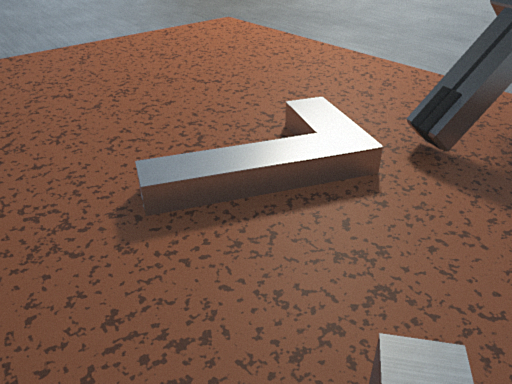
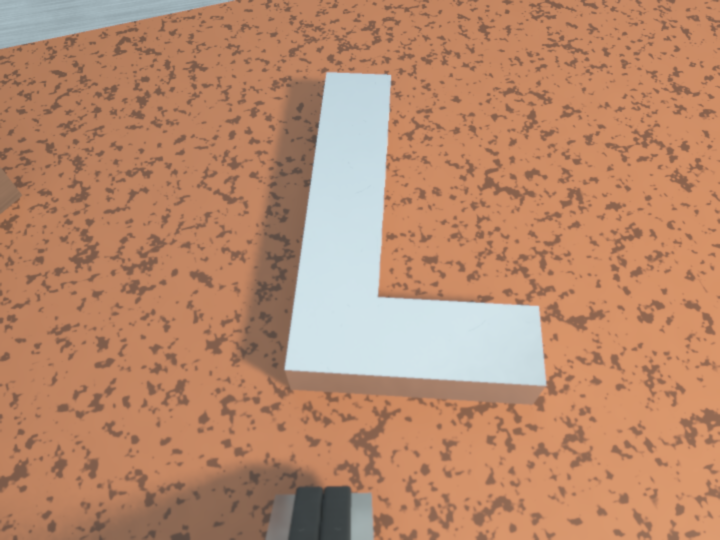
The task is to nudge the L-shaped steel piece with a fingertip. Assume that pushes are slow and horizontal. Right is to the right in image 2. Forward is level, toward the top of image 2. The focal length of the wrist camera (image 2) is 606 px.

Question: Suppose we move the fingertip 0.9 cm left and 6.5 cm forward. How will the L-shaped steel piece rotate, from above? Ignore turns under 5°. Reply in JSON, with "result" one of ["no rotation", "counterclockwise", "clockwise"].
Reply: {"result": "clockwise"}
